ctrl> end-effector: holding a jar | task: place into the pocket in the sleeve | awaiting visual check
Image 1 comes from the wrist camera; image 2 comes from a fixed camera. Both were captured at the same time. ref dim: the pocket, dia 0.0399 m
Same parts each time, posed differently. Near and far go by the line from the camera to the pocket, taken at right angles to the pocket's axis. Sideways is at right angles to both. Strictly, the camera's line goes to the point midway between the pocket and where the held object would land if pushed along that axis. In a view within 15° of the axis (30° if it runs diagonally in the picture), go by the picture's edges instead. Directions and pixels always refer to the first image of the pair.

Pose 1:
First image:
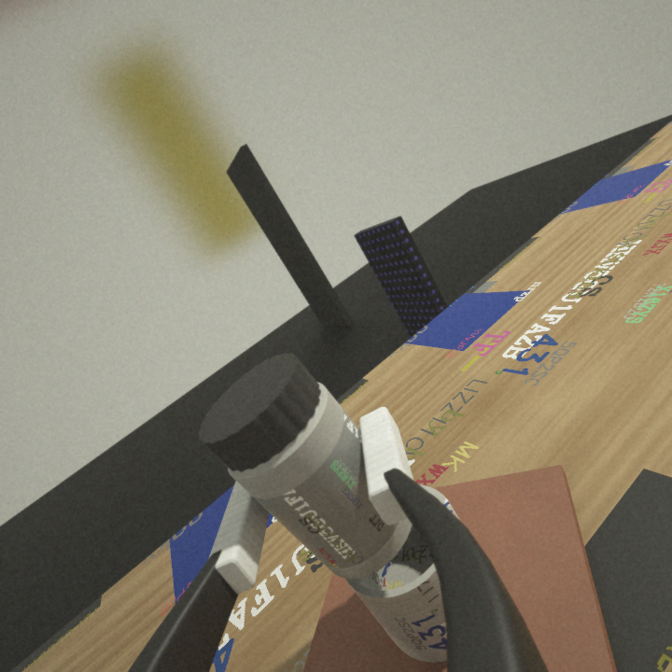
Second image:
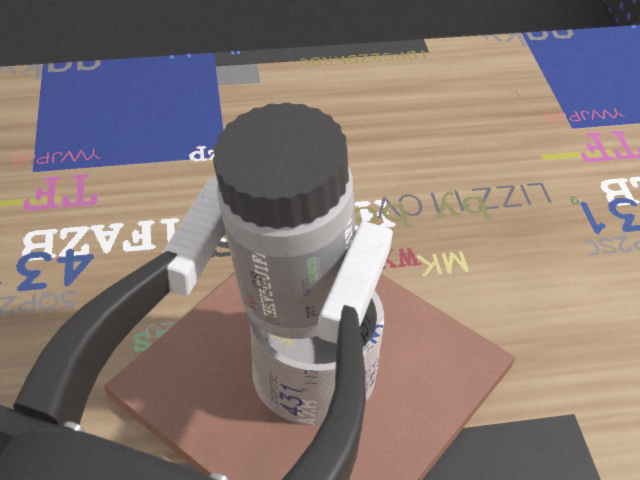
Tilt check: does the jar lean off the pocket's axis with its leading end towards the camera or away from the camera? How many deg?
3.1° away
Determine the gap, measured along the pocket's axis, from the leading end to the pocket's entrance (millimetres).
7

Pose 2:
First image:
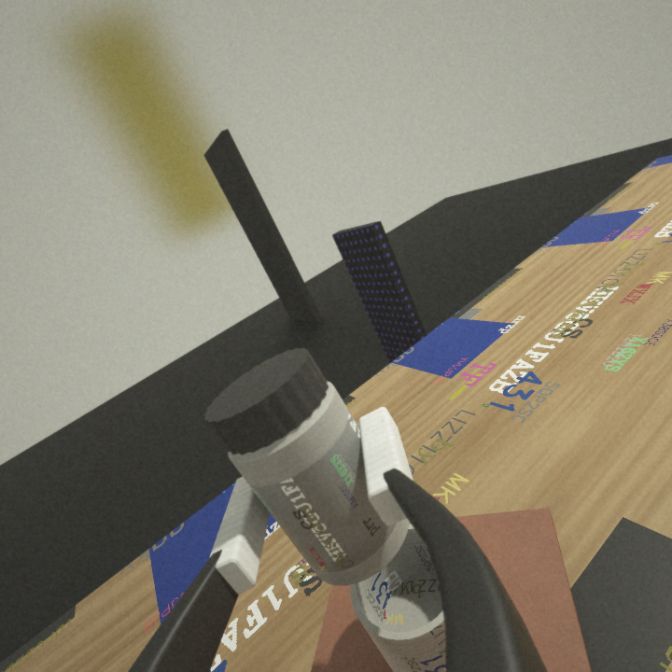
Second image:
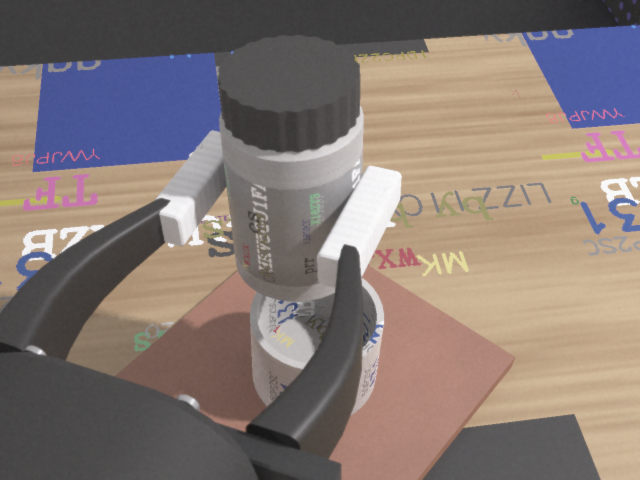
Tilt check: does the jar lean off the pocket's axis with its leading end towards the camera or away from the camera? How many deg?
4.7° towards
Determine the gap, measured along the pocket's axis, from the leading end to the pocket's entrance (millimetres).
29
